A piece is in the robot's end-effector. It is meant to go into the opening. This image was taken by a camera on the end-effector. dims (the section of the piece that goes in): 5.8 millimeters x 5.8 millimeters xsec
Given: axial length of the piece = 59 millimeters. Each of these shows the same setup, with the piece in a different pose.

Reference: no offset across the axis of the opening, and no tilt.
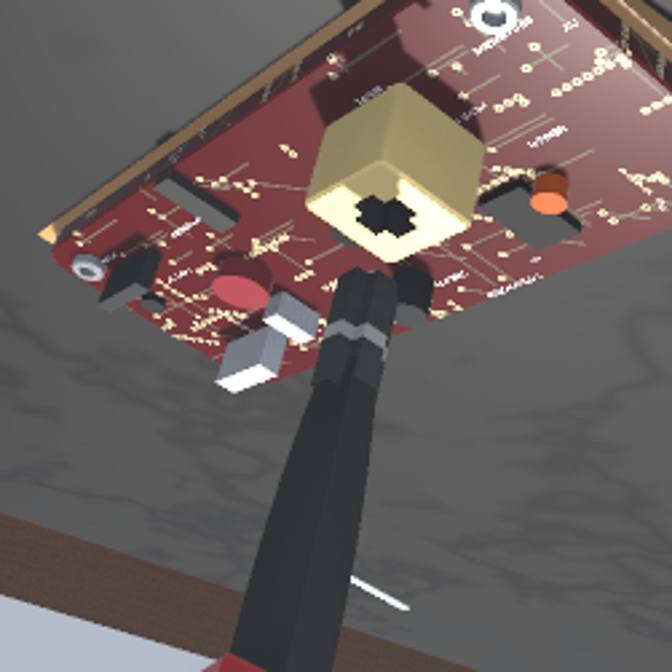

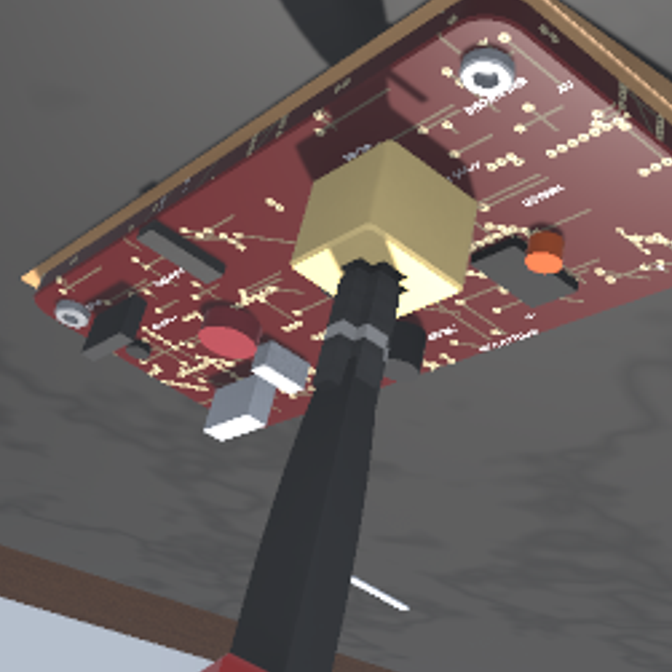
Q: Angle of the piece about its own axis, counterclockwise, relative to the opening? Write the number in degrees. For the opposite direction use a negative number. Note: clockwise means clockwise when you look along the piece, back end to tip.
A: 0
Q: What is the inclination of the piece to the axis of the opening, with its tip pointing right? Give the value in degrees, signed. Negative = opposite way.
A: 0
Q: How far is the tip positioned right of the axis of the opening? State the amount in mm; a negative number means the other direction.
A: 0
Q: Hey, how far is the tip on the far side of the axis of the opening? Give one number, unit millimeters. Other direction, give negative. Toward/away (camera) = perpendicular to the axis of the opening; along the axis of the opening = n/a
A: 0
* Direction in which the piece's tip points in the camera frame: [0.26, -0.77, 0.58]

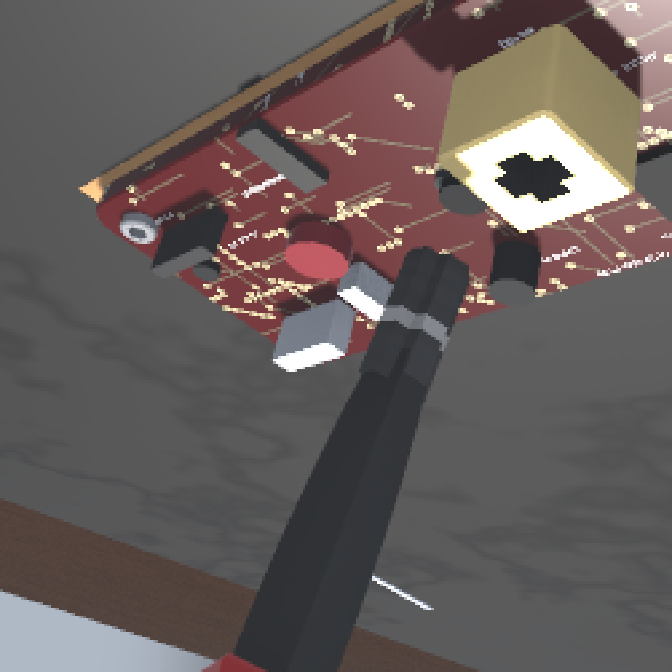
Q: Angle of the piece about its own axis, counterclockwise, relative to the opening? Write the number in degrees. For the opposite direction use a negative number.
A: +4
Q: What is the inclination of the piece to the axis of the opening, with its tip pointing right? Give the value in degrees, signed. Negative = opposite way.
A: +10
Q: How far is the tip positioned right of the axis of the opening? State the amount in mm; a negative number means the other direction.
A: -7
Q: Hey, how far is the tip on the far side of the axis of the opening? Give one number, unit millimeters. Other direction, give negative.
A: +6
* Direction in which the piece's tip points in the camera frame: [0.40, -0.84, 0.37]

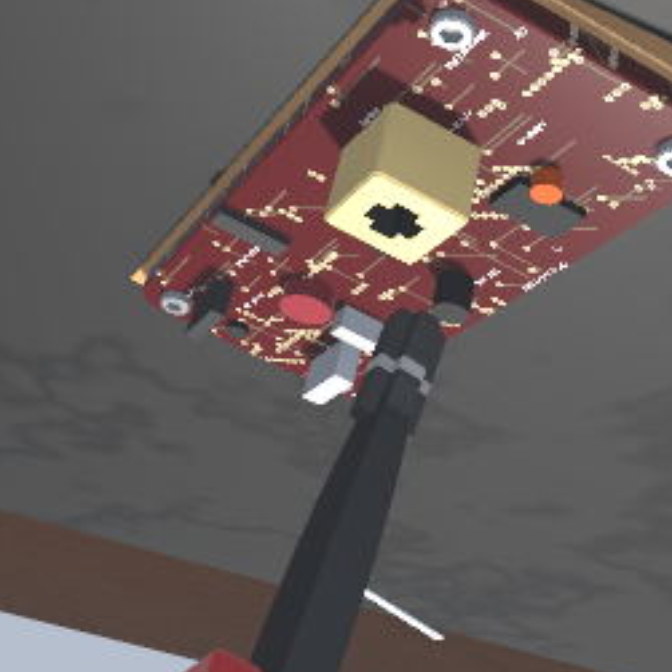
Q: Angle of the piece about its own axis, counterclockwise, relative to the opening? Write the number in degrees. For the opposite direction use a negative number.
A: +2
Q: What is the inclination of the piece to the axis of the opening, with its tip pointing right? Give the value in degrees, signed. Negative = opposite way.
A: +7
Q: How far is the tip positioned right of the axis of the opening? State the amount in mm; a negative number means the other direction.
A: +5
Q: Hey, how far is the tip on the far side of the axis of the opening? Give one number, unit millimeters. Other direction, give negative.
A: -8
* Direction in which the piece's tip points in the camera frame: [0.37, -0.67, 0.64]

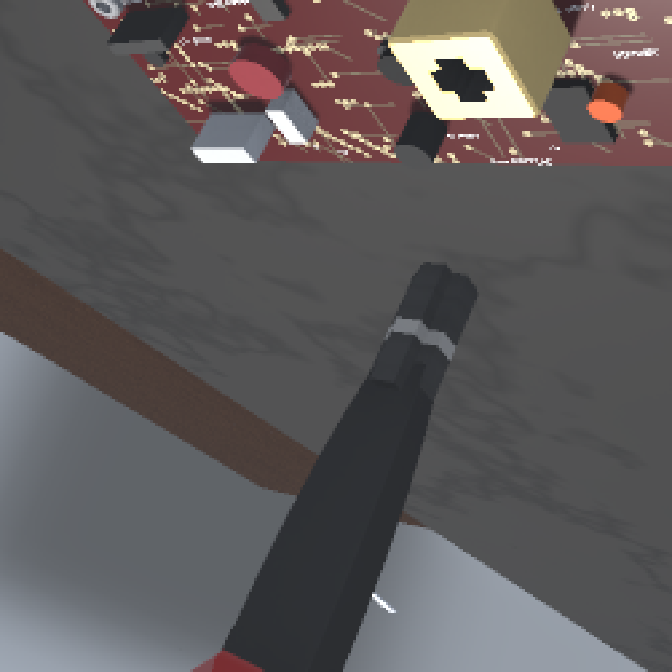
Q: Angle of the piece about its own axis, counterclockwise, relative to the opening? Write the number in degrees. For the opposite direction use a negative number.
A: 0
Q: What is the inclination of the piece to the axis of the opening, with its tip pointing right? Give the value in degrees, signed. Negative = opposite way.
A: 0
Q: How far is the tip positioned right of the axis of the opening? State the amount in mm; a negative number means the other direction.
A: +7
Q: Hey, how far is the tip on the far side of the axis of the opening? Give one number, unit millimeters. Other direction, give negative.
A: -1
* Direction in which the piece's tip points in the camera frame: [0.44, -0.79, 0.44]

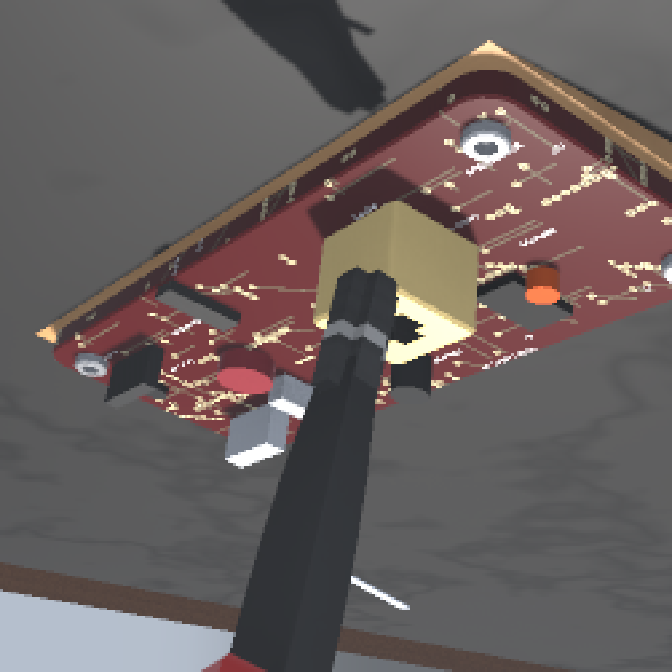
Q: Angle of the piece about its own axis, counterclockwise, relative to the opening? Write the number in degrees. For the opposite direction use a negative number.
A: 0
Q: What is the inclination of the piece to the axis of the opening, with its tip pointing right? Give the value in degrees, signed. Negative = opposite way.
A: +6
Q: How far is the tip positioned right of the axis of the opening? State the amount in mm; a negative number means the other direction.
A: -3
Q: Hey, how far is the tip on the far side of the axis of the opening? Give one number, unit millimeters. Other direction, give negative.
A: -12
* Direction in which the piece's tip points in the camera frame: [0.26, -0.77, 0.58]

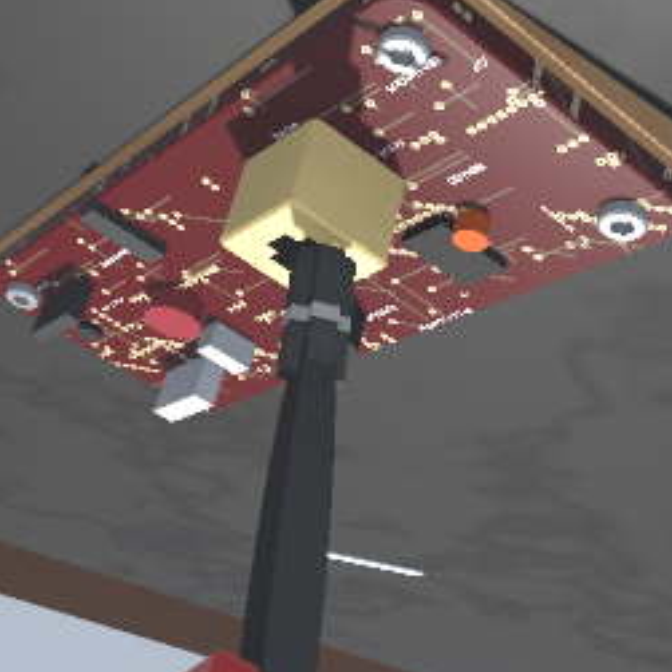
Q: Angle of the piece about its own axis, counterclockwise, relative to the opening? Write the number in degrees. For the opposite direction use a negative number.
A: +22
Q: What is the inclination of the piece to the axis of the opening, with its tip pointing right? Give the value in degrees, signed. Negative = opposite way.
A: -7
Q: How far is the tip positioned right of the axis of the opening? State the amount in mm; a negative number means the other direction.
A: +2
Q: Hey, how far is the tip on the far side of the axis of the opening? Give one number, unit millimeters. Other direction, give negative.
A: -4
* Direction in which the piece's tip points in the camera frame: [0.14, -0.84, 0.52]

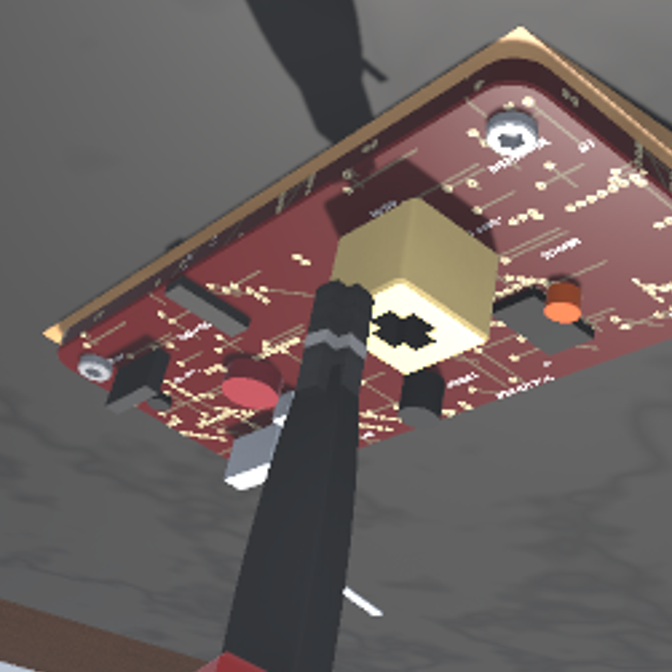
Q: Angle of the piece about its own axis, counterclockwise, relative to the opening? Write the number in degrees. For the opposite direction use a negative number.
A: -10
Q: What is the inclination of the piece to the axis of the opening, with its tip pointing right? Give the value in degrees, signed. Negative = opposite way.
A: -1
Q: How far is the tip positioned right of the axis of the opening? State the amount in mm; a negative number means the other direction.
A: -6
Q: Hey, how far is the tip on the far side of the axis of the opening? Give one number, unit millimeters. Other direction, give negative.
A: -4
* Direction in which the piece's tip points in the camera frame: [0.21, -0.73, 0.65]
